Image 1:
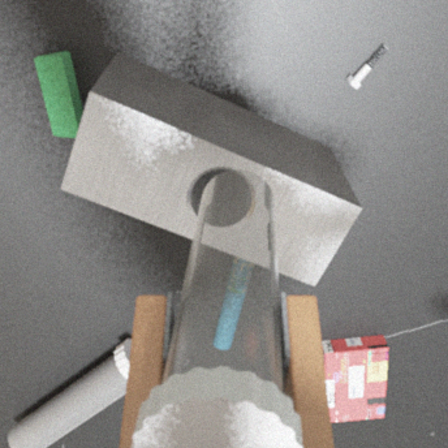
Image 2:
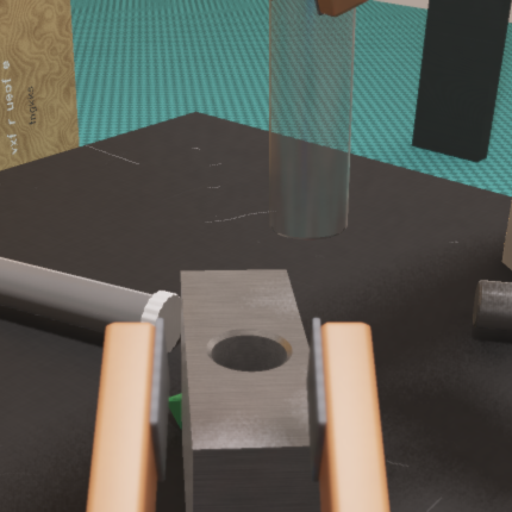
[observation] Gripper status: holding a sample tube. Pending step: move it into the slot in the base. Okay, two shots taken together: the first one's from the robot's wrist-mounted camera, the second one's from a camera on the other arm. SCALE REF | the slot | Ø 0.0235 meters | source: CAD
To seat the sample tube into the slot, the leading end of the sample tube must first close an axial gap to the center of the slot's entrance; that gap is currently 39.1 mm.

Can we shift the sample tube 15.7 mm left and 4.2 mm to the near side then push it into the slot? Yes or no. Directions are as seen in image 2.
No. Tilt the sample tube's tail end 2° right and 3° to the near side, pivoting on its tip. Then make that move, and push it straight in.
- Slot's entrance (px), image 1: (221, 200)
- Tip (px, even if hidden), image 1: (238, 203)
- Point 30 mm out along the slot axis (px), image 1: (222, 236)
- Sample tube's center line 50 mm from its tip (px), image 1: (230, 288)
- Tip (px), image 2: (308, 227)
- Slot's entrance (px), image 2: (249, 349)
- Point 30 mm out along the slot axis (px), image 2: (252, 260)
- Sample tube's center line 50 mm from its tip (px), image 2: (311, 48)
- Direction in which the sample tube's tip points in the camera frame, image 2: [0.02, 0.89, 0.45]
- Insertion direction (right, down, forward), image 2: [-0.02, 0.86, 0.51]
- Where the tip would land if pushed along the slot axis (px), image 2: (300, 345)
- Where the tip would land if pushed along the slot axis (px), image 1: (233, 160)

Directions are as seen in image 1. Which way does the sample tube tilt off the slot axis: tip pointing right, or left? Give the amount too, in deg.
Right, 4°

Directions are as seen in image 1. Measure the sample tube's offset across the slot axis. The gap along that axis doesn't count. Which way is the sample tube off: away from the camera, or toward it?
toward

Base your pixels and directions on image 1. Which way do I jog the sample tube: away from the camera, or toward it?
away
